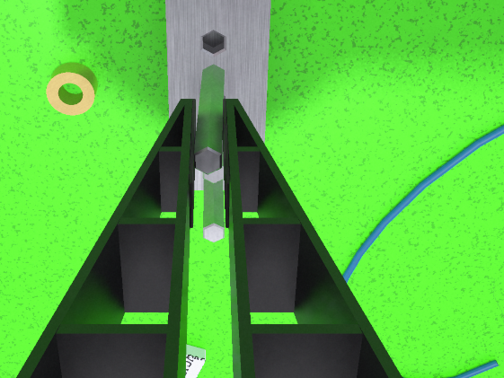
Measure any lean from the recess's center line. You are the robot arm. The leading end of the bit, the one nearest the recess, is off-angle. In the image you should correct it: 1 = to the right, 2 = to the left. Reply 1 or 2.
2
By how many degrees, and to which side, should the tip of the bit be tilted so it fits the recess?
1.7° to the left
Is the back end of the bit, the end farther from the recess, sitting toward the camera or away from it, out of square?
Toward the camera
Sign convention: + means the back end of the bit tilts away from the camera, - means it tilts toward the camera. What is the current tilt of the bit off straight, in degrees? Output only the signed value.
-3.3
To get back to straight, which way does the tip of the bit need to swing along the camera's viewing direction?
Toward the camera
